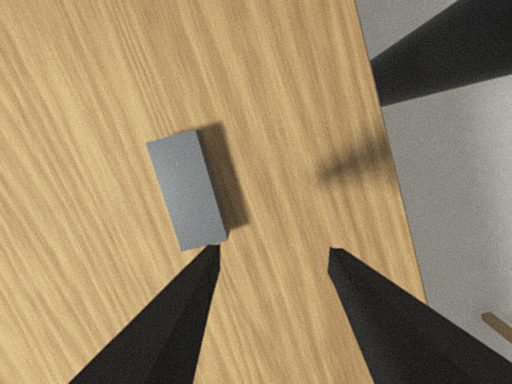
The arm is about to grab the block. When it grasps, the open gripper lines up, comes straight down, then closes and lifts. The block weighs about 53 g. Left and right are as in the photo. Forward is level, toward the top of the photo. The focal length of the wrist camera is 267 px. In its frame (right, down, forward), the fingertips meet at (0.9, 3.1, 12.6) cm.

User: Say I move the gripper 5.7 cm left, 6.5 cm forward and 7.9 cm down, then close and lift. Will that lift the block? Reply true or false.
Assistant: false
